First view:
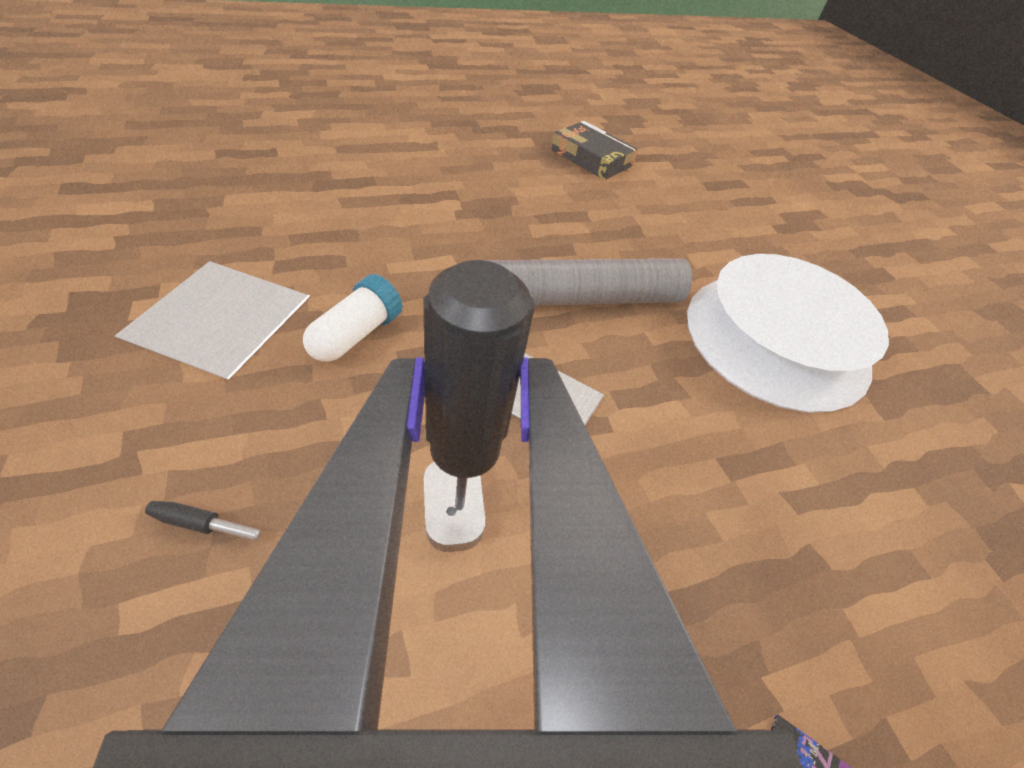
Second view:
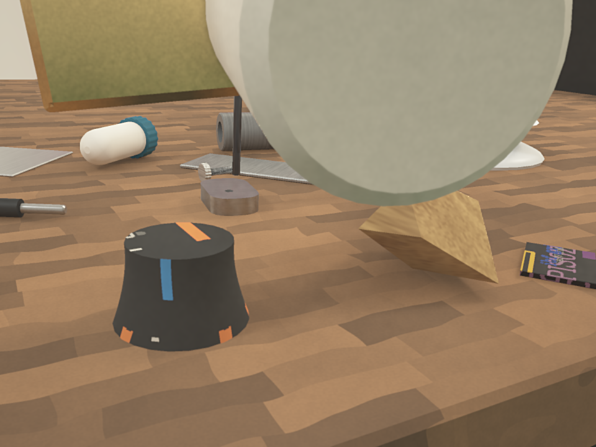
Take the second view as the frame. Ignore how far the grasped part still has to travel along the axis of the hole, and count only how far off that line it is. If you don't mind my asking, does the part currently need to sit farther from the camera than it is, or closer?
farther
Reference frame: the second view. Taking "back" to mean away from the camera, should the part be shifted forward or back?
back
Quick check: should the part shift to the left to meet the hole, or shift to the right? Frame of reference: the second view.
It should shift to the left.
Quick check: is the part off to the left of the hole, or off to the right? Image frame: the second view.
It's off to the right.
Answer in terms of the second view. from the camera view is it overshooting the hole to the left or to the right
to the right
